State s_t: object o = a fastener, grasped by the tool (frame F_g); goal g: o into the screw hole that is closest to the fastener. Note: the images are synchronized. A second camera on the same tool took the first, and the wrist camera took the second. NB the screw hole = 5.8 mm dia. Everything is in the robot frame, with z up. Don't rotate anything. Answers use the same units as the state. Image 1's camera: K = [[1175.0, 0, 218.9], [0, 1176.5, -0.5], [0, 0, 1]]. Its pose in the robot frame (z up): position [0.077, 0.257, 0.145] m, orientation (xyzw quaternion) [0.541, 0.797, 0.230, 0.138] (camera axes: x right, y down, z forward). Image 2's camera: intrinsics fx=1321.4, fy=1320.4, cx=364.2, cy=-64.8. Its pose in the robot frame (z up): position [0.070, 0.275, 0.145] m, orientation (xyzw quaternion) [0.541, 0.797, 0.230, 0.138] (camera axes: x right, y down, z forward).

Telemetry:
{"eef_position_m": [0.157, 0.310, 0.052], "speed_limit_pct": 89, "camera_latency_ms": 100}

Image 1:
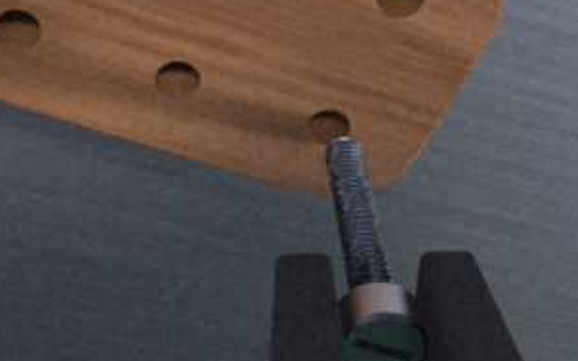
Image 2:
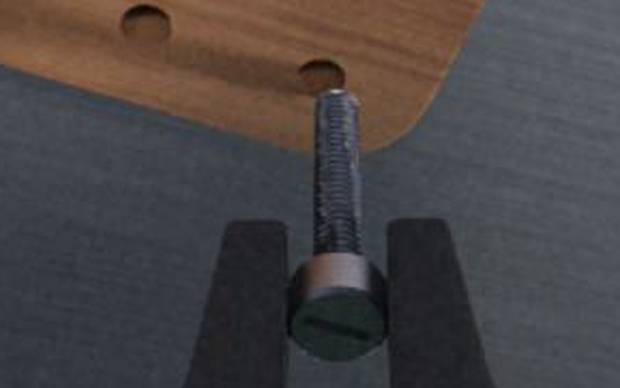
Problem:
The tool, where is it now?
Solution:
[0.157, 0.310, 0.052]

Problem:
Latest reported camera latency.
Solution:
100 ms

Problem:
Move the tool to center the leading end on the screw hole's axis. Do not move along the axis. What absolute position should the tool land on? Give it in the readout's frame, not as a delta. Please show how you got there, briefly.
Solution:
Now at [0.157, 0.310, 0.052]
Move by [-0.001, -0.002, 0.000]
x: 0.157 - 0.001 = 0.156
y: 0.310 - 0.002 = 0.308
z: 0.052 + 0.000 = 0.052
Final answer: [0.156, 0.308, 0.052]
